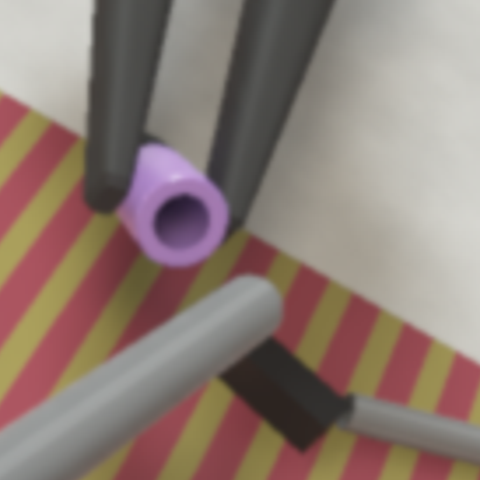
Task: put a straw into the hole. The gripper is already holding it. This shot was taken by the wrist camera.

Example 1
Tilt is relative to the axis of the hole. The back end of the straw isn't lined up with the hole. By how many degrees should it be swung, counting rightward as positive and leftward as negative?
+35°
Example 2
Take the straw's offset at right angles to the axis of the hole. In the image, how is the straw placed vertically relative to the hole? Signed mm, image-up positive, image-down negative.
-1.4 mm
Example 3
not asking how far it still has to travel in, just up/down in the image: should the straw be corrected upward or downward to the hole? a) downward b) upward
b
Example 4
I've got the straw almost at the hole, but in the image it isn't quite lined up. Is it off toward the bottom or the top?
bottom
